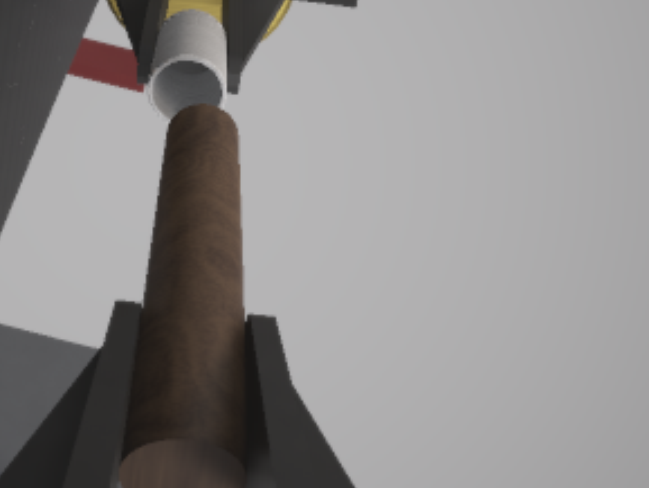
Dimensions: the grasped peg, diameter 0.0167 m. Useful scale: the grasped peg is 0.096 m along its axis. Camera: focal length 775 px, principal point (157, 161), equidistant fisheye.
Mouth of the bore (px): (187, 92)
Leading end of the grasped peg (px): (202, 136)
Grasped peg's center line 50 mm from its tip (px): (195, 267)
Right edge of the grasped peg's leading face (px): (238, 139)
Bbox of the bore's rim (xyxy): [152, 60, 222, 123]
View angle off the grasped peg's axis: 27 degrees
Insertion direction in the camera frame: [0.08, -0.51, 0.86]
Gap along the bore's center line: 27.7 mm
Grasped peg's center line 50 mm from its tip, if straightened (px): (194, 273)
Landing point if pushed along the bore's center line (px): (205, 85)

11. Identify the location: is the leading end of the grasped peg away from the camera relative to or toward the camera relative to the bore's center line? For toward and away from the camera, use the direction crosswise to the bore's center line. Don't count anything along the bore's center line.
Toward

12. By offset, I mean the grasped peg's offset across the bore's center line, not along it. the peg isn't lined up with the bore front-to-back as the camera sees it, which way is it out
forward, toward the camera

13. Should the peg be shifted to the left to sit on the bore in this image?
Yes

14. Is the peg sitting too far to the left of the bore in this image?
No

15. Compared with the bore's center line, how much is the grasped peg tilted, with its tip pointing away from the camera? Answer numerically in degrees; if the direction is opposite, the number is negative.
2

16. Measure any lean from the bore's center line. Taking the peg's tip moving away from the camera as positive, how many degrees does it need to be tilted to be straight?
-2°
